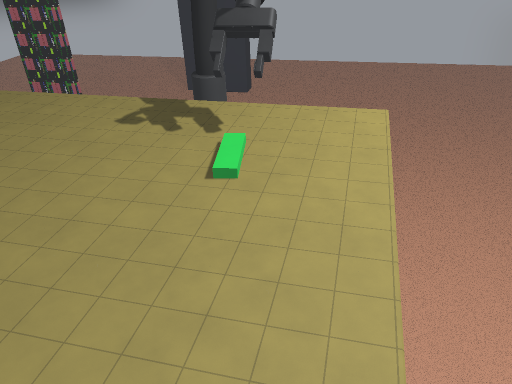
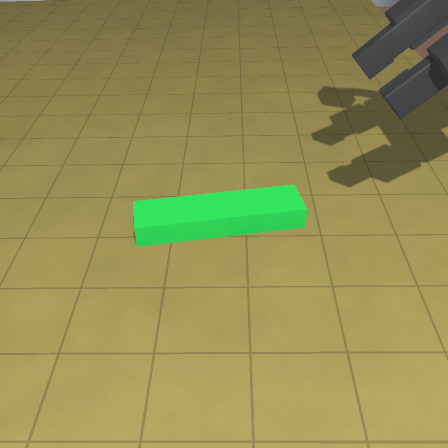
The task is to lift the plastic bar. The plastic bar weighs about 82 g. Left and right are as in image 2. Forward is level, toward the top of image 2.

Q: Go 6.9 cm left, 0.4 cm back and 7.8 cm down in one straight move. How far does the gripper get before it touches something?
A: All the way
